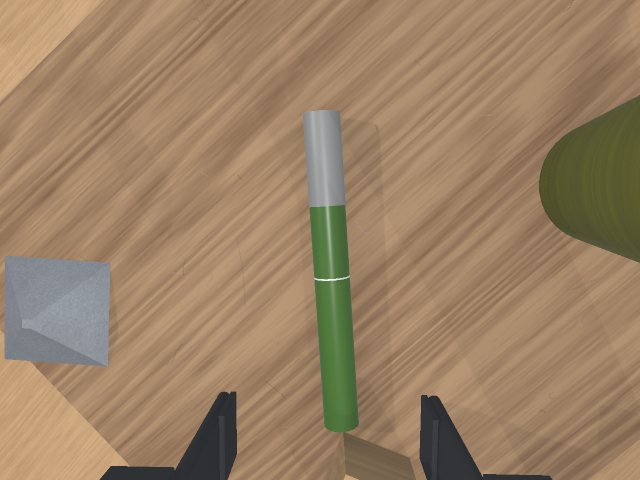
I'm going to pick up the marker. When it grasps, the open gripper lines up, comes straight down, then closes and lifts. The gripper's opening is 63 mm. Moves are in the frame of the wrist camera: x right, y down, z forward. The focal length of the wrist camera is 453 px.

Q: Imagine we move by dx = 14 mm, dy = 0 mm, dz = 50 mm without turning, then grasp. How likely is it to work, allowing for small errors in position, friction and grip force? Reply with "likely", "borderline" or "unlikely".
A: borderline

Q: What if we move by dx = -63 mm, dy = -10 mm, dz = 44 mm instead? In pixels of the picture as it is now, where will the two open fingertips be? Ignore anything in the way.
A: (112, 360) and (254, 363)

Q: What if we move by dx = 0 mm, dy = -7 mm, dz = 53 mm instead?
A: (258, 360) and (394, 362)
